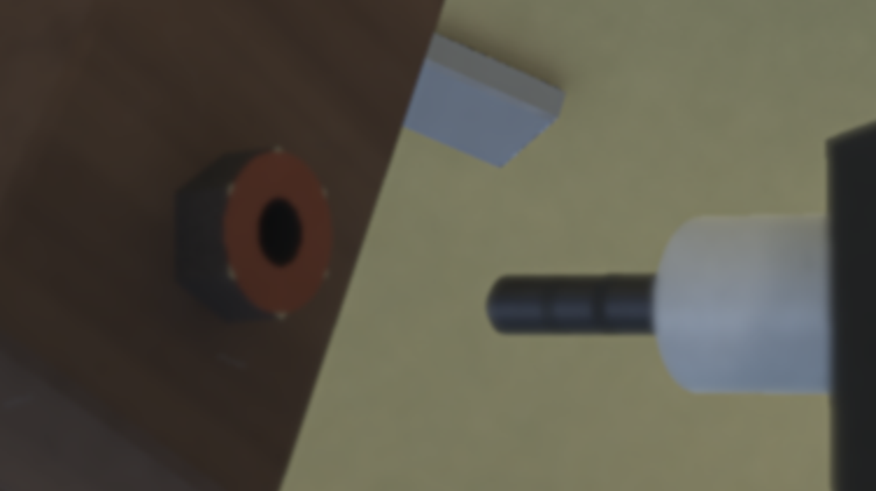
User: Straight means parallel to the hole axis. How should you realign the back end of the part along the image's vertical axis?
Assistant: Tilt it up

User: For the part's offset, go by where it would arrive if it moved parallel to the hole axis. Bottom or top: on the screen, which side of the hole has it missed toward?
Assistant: bottom

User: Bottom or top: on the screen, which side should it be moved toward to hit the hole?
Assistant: top

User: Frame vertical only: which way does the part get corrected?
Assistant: Toward the top

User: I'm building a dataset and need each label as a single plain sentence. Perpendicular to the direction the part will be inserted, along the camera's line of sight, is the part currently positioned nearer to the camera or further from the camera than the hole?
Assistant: It is positioned further from the camera.

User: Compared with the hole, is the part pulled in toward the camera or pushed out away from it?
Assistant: Pushed out

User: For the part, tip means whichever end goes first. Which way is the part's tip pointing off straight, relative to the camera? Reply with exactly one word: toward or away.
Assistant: away
